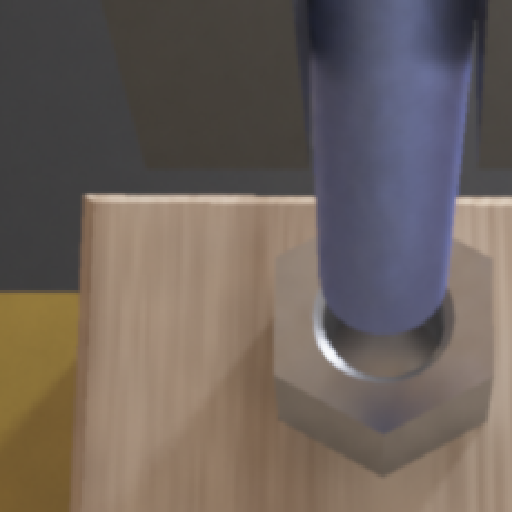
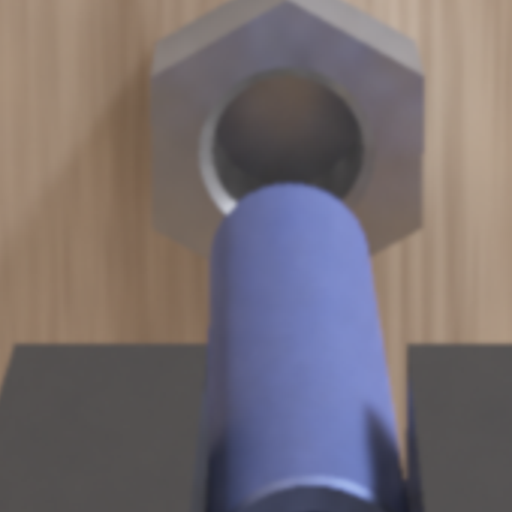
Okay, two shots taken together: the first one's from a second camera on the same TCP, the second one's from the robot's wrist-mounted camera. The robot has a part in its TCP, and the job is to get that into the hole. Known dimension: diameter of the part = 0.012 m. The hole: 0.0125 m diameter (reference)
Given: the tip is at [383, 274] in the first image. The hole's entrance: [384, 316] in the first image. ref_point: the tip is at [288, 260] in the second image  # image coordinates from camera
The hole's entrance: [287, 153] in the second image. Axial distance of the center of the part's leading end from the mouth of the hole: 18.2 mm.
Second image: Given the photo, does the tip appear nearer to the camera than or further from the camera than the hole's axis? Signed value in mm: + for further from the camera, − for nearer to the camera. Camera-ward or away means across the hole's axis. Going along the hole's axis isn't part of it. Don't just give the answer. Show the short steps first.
The second image: tip at [288, 260], hole at [287, 153]
The first image: tip at [383, 274], hole at [384, 316]
Let g be the gap along the axis, d the offset away from the second image's camera, and s the offset to the right in the second image
s ≈ -0.3 mm
In the second image it looks 8.1 mm out along the axis: 0.25 g + 0.97 d = 8.1
In the first image it looks 3.8 mm out along the axis: 0.39 g - 0.92 d + 0.05 s = 3.8
Solving: g = 18.3 mm, d = 3.6 mm
Answer: 3.6
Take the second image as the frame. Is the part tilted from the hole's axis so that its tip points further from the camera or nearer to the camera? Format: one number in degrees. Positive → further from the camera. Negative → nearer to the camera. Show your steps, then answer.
If it were straight, the part would be seen about 17° from end-on
It's seen about 18° from end-on
Its tail end leans 18 - 17 = 1° further from the camera, so its tip points nearer to the camera
Answer: -1
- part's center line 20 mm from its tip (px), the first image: [386, 177]
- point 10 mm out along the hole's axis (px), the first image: [384, 275]
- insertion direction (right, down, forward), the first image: [-0.02, 0.25, 0.97]
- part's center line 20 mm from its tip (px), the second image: [295, 348]
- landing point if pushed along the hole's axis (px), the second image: [286, 196]
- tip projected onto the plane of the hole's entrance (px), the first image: [382, 349]
